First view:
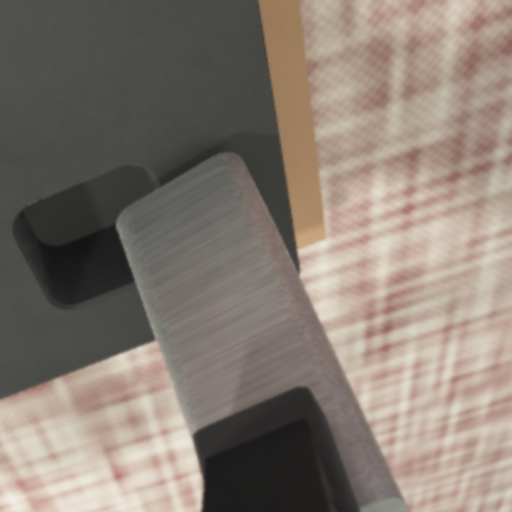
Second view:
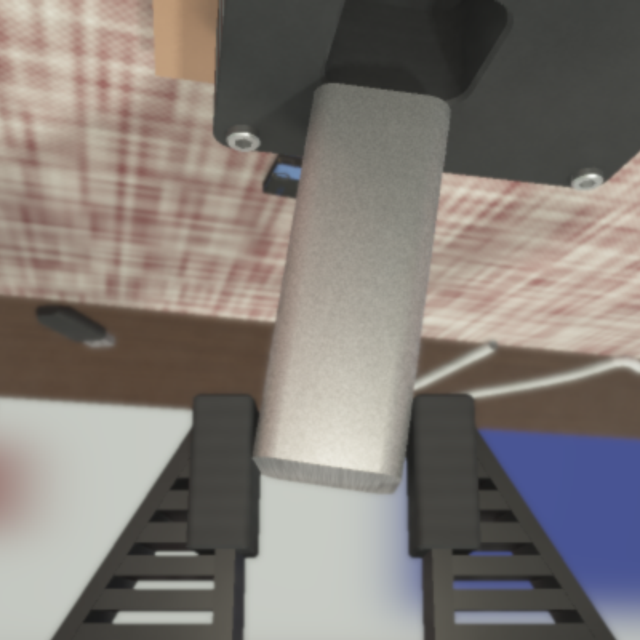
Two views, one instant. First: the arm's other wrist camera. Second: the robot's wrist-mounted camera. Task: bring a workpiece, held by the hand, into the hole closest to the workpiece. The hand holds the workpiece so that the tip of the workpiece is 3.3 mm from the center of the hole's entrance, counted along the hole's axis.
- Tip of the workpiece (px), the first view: [195, 222]
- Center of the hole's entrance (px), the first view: [99, 242]
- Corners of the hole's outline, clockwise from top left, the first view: [7, 216], [146, 158], [181, 266], [59, 314]
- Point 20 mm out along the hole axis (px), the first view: [124, 323]
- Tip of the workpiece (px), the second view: [379, 131]
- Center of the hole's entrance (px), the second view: [411, 52]
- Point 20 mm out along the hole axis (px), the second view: [413, 173]
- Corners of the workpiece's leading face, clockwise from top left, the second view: [313, 80], [454, 98], [435, 175], [316, 158]
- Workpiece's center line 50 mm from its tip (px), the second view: [336, 411]
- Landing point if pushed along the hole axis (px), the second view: [379, 113]
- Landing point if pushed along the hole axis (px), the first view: [190, 209]

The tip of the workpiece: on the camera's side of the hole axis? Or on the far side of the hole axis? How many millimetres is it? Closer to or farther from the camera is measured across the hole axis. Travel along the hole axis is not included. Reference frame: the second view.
Far side, 15.5 mm

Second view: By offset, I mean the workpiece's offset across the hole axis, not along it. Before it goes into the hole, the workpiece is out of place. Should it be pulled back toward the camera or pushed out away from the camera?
Pulled back

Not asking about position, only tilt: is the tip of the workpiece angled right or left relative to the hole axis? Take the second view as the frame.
Right

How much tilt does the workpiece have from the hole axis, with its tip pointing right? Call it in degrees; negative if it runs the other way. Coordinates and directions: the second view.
8

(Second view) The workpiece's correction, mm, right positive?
5.3 mm

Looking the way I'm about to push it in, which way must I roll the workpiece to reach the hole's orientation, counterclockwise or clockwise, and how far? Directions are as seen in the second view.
Clockwise, 12°.

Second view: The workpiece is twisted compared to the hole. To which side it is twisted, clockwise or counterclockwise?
Counterclockwise

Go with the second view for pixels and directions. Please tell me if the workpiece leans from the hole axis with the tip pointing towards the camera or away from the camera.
Away

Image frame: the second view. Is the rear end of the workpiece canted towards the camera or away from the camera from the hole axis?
Towards
